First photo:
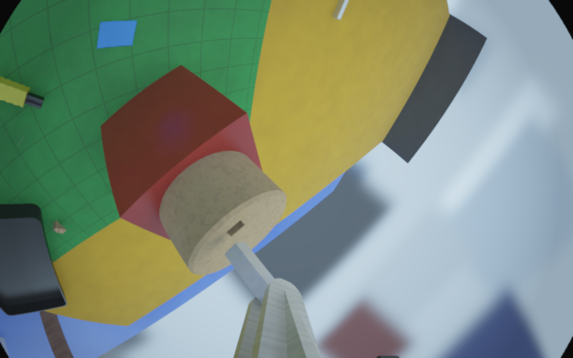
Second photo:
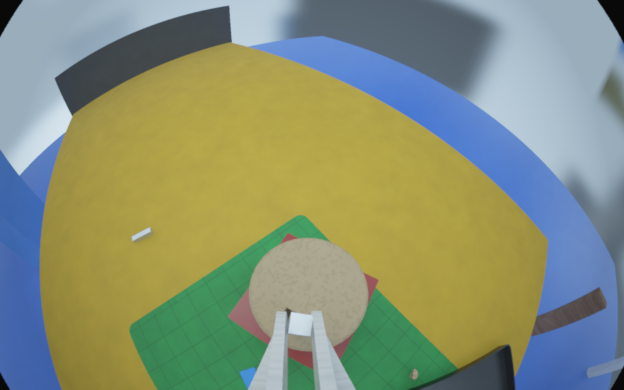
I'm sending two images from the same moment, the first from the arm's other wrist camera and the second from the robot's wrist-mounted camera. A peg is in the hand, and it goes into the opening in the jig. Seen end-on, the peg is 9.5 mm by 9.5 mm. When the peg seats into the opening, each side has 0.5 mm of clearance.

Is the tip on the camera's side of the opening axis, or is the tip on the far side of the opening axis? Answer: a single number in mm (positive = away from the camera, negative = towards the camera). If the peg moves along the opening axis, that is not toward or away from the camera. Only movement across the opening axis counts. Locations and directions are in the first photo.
-3
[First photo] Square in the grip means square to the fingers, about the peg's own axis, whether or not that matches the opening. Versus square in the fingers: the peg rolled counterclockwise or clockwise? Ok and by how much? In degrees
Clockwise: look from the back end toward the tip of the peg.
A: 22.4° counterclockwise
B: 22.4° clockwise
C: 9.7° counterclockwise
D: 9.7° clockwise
D
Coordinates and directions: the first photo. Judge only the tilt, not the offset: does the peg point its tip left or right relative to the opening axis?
Right
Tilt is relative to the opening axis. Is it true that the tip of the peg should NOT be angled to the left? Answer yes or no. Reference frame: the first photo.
no
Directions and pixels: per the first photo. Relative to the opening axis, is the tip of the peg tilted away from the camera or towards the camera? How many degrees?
Towards, 0.2°
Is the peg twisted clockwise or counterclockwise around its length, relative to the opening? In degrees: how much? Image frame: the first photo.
Counterclockwise, 21.9°
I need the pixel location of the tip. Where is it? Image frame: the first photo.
(234, 247)
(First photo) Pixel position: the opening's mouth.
(235, 229)
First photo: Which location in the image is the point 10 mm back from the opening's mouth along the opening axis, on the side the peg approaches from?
(246, 242)
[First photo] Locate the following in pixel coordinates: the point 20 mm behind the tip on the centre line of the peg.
(257, 278)
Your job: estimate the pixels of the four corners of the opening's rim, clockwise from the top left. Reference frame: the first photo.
(225, 232), (240, 220), (244, 225), (231, 236)
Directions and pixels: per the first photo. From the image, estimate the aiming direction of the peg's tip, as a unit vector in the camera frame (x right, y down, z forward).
[-0.64, -0.68, 0.35]
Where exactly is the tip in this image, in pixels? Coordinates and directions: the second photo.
(295, 327)
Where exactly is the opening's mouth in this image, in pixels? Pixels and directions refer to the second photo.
(289, 318)
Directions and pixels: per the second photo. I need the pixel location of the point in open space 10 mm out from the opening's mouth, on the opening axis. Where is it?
(289, 316)
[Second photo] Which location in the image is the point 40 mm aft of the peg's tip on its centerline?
(300, 324)
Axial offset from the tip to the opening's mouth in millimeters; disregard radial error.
9 mm
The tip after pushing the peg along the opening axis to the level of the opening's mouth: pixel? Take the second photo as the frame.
(295, 328)
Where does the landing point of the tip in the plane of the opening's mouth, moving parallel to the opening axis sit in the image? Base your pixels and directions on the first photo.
(224, 235)
